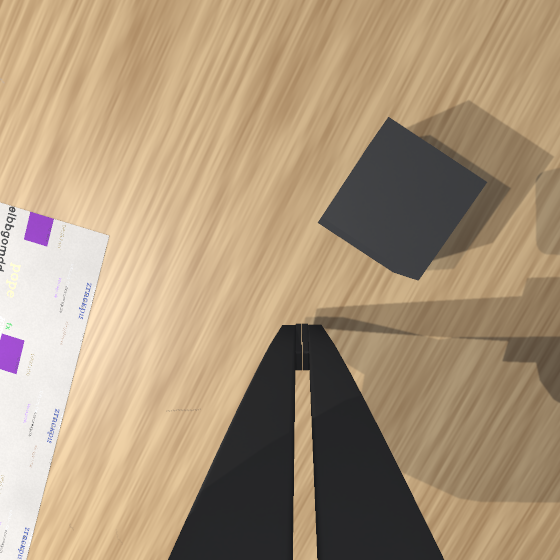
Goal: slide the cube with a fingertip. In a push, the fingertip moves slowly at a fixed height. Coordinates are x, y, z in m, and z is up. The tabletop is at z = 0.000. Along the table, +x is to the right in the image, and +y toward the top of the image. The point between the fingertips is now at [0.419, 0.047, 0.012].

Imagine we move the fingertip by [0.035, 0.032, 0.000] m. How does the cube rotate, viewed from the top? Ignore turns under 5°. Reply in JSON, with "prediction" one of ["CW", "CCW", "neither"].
{"prediction": "CCW"}

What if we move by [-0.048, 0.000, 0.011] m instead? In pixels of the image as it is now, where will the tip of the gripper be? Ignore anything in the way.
[167, 336]
